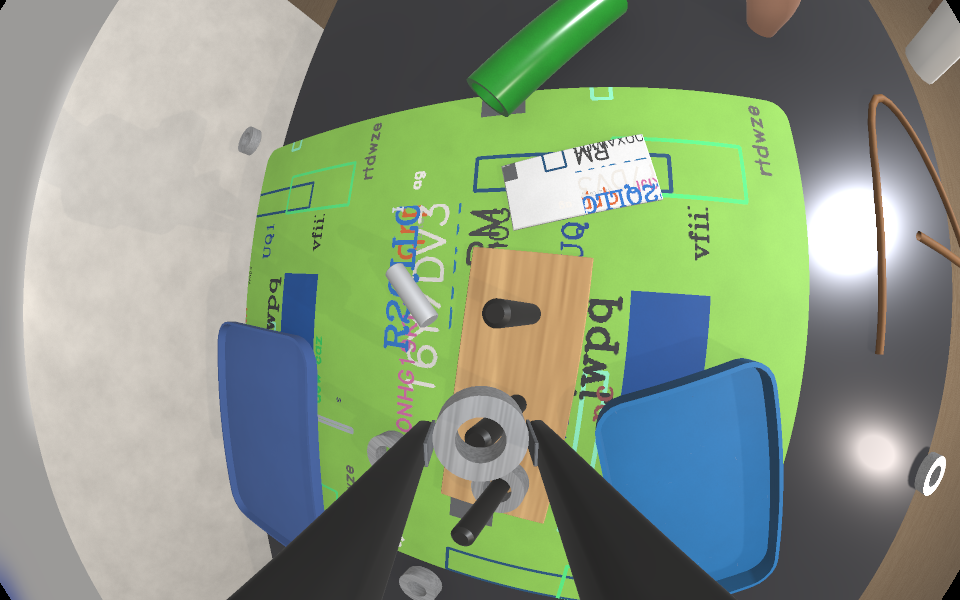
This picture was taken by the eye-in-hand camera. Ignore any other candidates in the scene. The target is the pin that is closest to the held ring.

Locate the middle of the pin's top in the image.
(476, 441)
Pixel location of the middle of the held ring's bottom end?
(480, 426)
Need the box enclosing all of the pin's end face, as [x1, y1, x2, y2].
[467, 433, 484, 450]
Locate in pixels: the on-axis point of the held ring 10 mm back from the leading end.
(480, 437)
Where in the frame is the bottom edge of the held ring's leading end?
(480, 464)
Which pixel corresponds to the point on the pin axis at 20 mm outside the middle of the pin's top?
(454, 461)
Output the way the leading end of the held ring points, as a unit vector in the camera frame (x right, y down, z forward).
[0.01, 0.00, 1.00]
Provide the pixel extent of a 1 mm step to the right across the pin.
2.5
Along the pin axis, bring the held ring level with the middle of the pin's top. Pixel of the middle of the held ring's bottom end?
(487, 421)
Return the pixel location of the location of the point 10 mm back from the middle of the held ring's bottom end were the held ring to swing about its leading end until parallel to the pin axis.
(469, 435)
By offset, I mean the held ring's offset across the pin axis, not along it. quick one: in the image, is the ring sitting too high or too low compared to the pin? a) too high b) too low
a
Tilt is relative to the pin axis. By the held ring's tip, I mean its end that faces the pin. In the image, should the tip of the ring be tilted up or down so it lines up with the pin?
down
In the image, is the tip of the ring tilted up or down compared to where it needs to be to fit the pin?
up
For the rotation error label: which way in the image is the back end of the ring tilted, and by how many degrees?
Right, 21°
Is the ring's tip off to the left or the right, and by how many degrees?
The left, 21°
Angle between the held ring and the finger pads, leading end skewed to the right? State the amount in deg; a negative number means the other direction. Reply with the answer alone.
0
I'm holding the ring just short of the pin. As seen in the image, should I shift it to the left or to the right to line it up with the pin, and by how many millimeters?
To the left, 4.4 mm
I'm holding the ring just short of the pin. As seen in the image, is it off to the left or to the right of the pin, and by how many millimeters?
To the right, 4.4 mm
